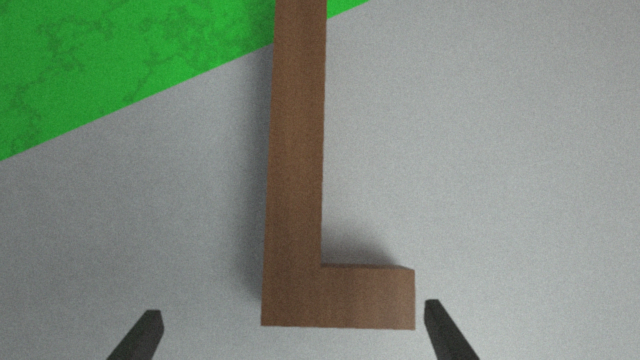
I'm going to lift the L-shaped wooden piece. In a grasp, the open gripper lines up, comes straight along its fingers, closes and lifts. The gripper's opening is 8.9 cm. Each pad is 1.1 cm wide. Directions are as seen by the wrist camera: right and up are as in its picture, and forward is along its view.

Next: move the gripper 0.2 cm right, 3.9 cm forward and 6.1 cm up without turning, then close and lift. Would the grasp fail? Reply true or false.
true

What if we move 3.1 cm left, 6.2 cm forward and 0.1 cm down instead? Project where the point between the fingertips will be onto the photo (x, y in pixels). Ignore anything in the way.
[239, 272]

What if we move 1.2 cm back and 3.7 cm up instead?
[290, 209]
